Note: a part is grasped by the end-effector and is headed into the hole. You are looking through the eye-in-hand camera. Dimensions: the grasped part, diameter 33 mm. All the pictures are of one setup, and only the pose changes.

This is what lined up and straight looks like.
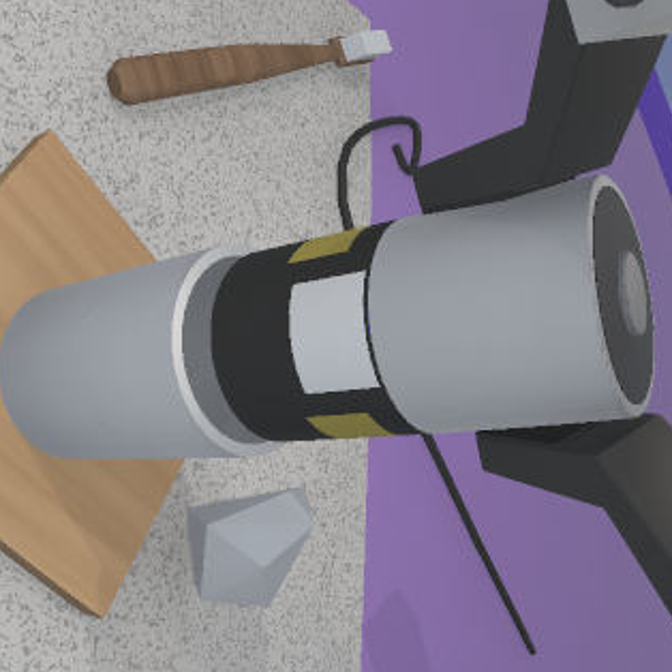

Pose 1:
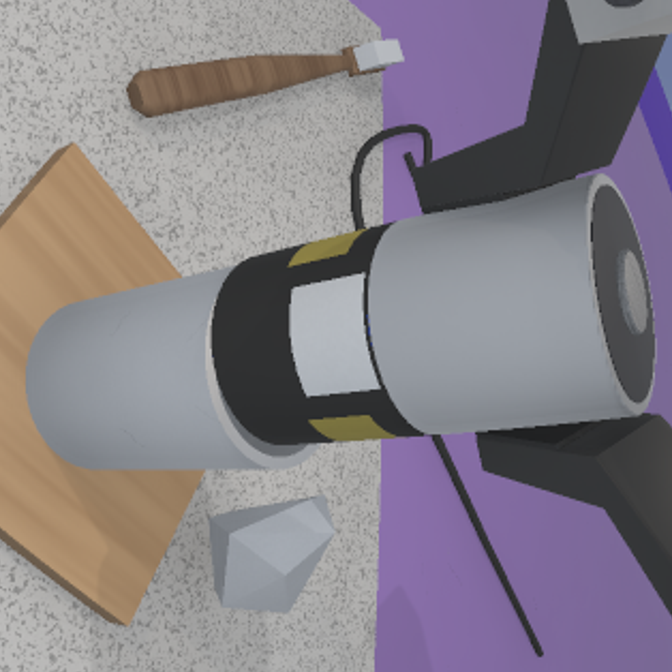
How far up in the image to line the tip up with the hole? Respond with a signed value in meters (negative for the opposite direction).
-0.0025

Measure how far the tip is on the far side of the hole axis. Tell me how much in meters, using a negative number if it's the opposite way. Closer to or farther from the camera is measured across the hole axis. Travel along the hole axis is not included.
-0.0051

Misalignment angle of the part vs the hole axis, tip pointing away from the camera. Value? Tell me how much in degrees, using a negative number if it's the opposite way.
0
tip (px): (275, 349)
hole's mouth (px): (278, 363)
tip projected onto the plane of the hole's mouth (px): (258, 351)
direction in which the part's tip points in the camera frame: [-0.78, 0.15, 0.61]
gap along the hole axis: 0.0039 m

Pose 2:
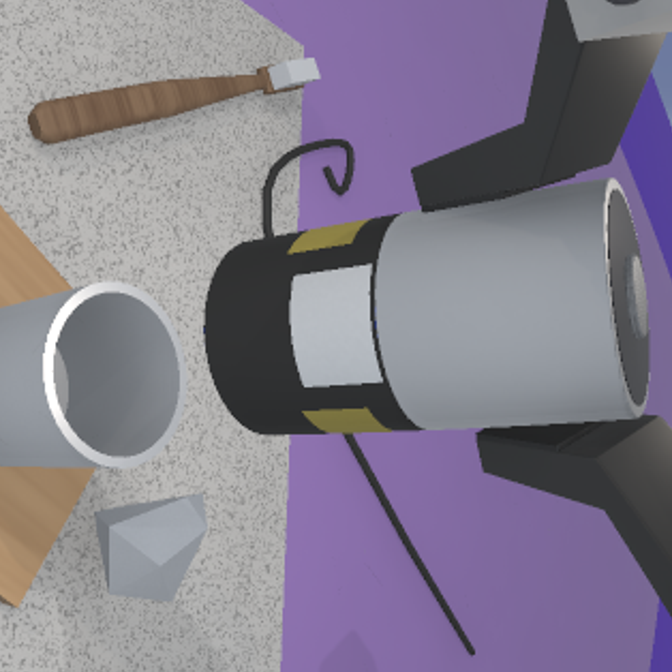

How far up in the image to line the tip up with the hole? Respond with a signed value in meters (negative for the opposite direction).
-0.0032

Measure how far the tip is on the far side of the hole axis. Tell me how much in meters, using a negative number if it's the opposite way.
-0.0008

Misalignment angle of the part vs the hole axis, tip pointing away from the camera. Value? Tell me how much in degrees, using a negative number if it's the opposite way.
-4
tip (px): (264, 337)
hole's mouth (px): (120, 374)
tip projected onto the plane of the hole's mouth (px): (115, 358)
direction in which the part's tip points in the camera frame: [-0.83, 0.11, 0.54]
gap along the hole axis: 0.0391 m

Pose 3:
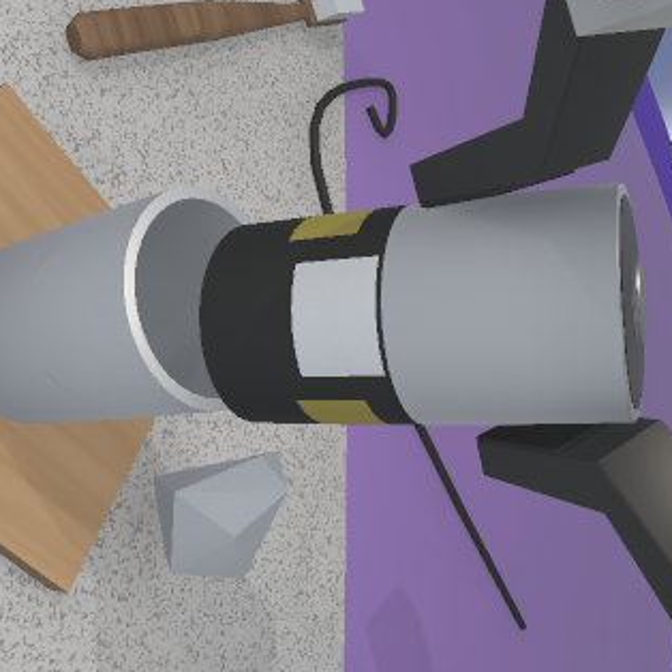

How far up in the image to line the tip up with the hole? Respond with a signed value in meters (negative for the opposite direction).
0.0057

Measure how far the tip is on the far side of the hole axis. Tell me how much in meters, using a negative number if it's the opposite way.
0.0045

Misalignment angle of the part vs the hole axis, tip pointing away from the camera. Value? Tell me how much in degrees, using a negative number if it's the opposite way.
-7
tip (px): (255, 323)
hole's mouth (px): (209, 297)
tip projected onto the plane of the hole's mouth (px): (233, 327)
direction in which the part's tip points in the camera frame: [-0.87, 0.06, 0.49]
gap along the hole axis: 0.0050 m

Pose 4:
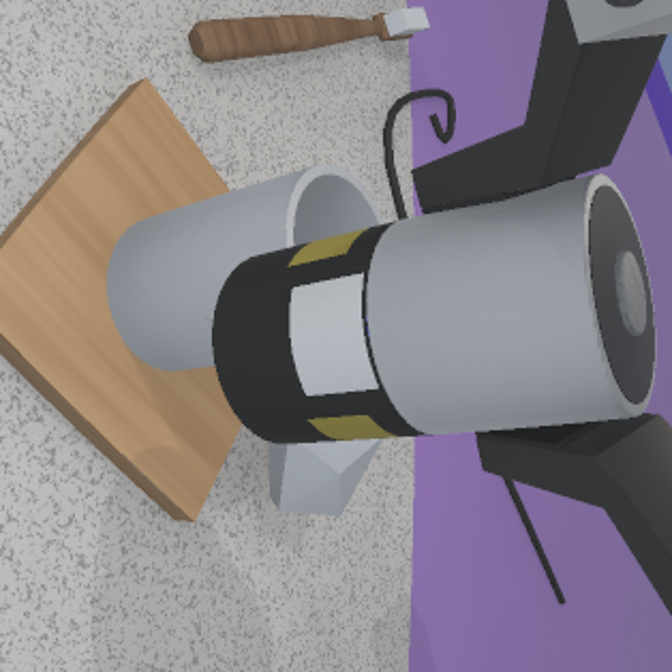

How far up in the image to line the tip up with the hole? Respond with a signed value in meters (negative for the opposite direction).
0.0150

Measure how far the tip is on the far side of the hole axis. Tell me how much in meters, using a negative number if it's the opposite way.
-0.0294

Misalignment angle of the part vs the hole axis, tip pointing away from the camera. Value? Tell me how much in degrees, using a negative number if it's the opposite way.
1
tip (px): (277, 348)
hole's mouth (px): (344, 254)
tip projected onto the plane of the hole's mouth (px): (268, 349)
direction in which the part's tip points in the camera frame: [-0.77, 0.15, 0.62]
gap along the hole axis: 0.0021 m

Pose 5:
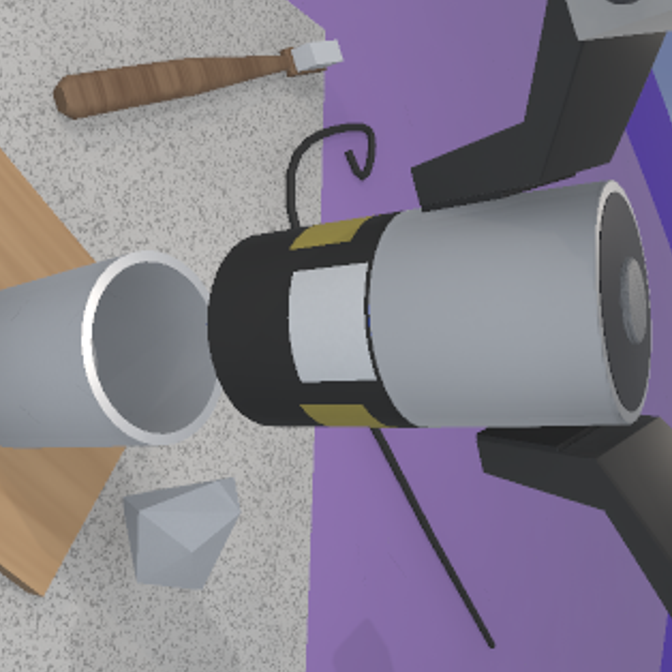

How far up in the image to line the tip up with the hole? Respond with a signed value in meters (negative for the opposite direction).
-0.0001

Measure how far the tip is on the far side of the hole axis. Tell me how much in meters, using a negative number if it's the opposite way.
0.0003

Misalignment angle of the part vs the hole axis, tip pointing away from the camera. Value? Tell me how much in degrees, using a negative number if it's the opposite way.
-1
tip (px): (270, 329)
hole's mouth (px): (159, 347)
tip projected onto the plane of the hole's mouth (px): (160, 346)
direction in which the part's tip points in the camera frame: [-0.80, 0.08, 0.60]
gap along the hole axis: 0.0276 m

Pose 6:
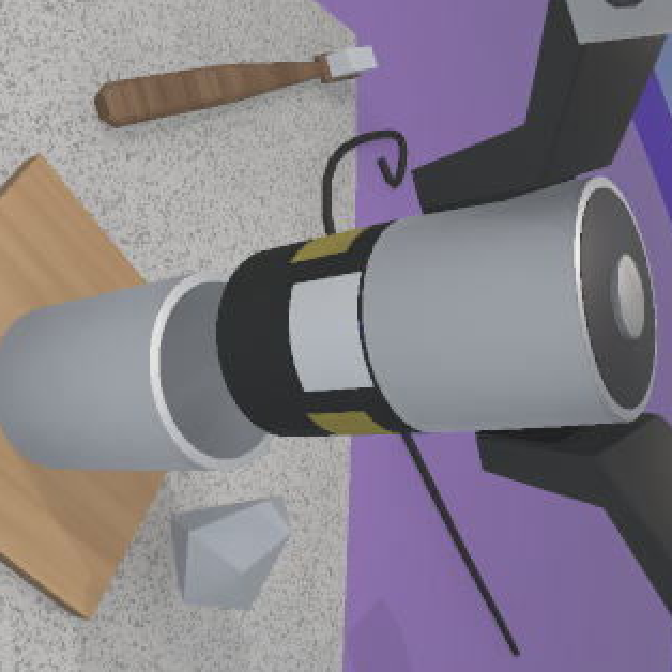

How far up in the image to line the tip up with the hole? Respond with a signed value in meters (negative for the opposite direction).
-0.0036

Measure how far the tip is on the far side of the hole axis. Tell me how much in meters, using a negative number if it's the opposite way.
-0.0007

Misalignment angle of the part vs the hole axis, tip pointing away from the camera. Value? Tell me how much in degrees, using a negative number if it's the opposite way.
4
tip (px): (284, 342)
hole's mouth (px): (224, 369)
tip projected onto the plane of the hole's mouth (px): (220, 351)
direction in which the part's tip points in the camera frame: [-0.74, 0.13, 0.66]
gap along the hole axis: 0.0153 m

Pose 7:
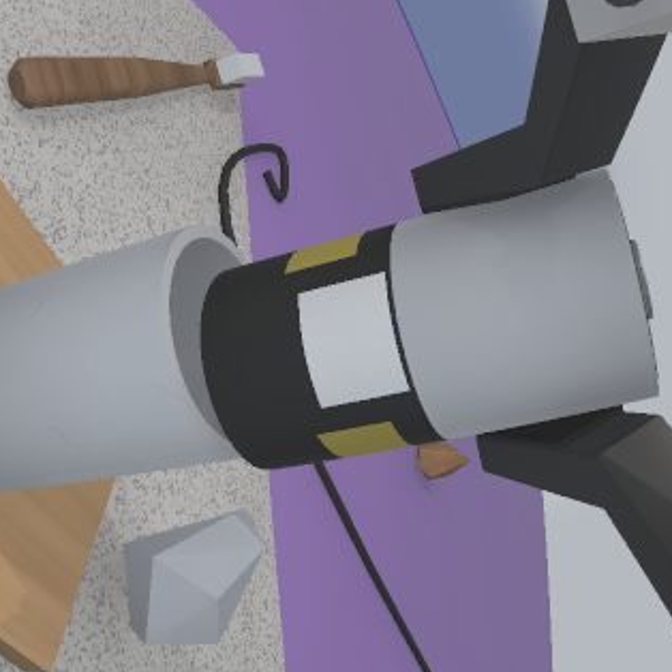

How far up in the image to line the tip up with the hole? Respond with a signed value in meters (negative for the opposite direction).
0.0055

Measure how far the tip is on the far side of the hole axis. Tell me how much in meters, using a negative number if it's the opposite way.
0.0025

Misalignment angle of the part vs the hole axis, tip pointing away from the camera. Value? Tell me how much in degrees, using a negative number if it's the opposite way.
0
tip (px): (252, 369)
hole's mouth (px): (227, 339)
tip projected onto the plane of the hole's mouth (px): (242, 371)
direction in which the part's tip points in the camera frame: [-0.90, 0.23, 0.38]
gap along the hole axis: 0.0018 m
